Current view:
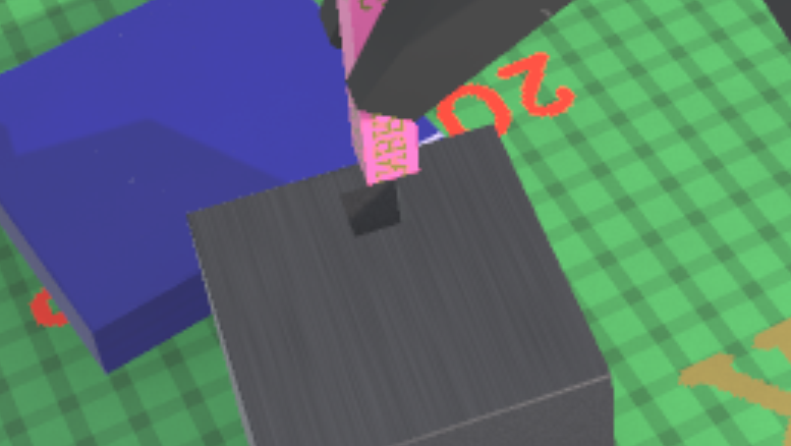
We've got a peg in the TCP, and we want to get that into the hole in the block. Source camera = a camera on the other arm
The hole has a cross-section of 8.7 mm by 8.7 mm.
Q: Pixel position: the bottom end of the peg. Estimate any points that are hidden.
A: [386, 159]
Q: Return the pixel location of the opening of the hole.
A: [374, 207]
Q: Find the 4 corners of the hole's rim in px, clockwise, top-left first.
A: [338, 194], [394, 178], [411, 219], [354, 237]
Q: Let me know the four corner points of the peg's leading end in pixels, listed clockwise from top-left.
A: [353, 147], [403, 133], [419, 172], [368, 186]
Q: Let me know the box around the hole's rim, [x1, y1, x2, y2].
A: [338, 178, 411, 237]
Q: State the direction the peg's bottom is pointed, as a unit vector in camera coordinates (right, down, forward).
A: [-0.01, 0.68, 0.74]
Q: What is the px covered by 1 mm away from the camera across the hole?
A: 5.2
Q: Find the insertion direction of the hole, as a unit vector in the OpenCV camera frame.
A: [0.04, 0.71, 0.71]
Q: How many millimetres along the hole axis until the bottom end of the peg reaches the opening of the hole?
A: 7 mm
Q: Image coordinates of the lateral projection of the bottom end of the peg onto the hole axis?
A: [370, 177]
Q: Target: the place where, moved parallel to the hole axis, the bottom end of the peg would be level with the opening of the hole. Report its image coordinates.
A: [390, 189]
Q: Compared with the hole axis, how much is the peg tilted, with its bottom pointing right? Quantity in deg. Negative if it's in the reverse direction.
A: -2
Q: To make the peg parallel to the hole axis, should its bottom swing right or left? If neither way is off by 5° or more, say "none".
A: none
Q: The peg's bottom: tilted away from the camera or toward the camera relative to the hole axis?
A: away
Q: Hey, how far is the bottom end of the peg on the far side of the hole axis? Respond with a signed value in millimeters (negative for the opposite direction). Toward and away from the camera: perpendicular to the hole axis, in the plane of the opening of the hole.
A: 3
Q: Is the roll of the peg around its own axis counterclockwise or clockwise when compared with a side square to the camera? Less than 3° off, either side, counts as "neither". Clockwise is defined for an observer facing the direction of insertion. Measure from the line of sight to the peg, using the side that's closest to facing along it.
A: counterclockwise
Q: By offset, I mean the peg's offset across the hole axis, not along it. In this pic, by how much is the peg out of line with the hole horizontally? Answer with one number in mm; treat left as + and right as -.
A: -3 mm
